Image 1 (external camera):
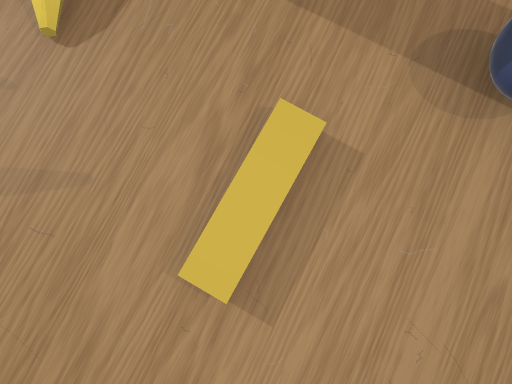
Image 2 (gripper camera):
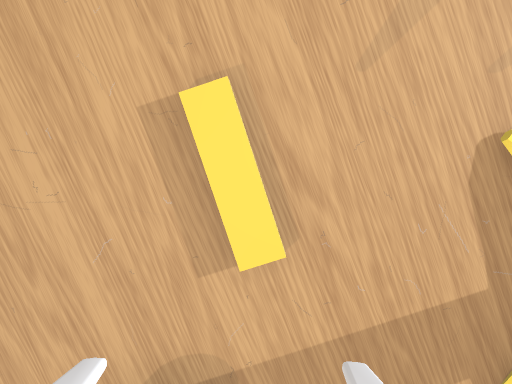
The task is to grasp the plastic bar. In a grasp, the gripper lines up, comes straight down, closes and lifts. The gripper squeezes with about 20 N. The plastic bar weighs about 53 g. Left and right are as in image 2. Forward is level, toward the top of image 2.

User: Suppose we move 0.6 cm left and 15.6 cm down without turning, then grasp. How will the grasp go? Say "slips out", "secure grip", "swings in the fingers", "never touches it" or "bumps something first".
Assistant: secure grip

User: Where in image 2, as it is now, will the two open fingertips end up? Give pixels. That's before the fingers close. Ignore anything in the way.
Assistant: (181, 238) and (288, 239)
